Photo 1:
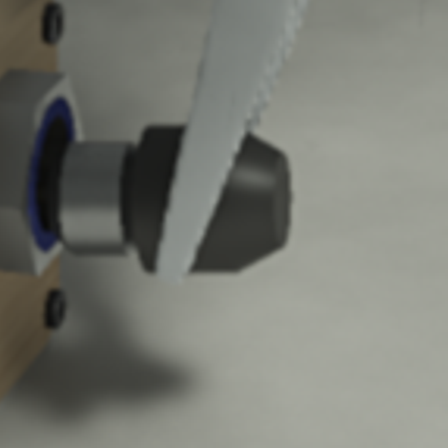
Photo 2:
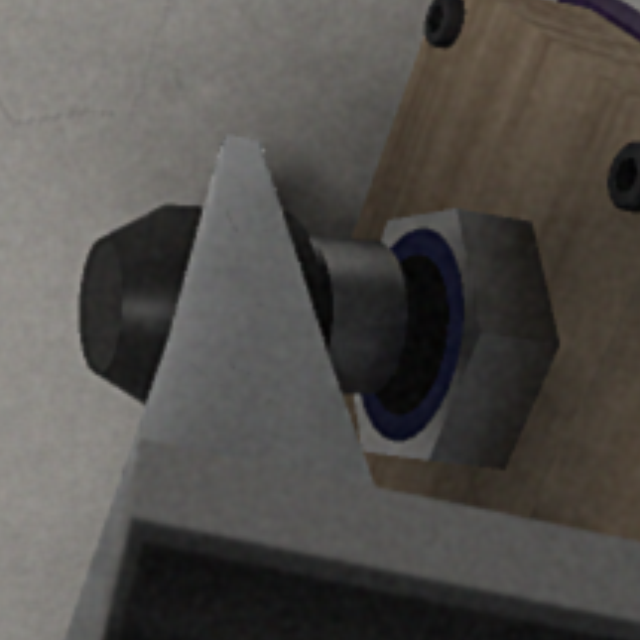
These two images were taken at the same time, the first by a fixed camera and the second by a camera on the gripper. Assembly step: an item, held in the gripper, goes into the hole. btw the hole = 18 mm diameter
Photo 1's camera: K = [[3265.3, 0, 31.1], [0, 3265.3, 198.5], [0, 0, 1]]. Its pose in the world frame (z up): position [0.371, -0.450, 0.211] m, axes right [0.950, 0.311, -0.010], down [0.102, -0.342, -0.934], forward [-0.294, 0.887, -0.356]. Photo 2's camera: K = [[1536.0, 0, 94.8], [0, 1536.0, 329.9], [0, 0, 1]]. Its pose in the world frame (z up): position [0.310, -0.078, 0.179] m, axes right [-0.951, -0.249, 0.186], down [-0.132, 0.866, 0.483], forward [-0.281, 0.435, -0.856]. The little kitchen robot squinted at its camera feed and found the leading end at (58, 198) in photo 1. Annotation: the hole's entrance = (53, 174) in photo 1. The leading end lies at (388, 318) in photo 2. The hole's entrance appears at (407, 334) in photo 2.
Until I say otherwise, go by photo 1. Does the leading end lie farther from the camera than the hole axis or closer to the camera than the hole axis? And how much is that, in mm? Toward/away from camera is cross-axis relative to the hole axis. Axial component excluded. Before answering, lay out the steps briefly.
Photo 1: leading end at (58, 198), hole at (53, 174)
Photo 2: leading end at (388, 318), hole at (407, 334)
Let g be the gap along the axis, d the offset away from photo 1's camera, and s the offset downward in photo 1
s ≈ 3.5 mm
In photo 1 it looks 1.2 mm out along the axis: 0.96 g + 0.29 d = 1.2
In photo 2 it looks -1.5 mm across the axis (down is positive): 0.68 d - 0.73 s = -1.5
Solving: g = 0.8 mm, d = 1.6 mm
So: Farther, 1.6 mm
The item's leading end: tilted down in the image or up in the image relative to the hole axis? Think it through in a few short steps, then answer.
Leading end at (58, 198)
30 mm back along its center line: (254, 199)
If it were straight, that would be at (251, 218)
The difference has a component of 19.2 px up in the image
At about 6.75 px/mm, that's 19.2 / 6.75 = 2.8 mm
Its back end leans asin(2.8 / 30) = 5° that way, so its leading end points down in the image
So: Down
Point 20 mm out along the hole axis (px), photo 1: (181, 187)
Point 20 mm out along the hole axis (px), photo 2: (240, 310)
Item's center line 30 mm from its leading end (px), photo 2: (138, 307)
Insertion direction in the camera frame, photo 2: [0.95, 0.13, 0.28]
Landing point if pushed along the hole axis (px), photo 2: (394, 319)
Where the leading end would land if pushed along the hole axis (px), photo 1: (53, 197)
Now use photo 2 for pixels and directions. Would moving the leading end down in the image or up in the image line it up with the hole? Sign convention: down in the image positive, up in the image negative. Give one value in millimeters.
1.5
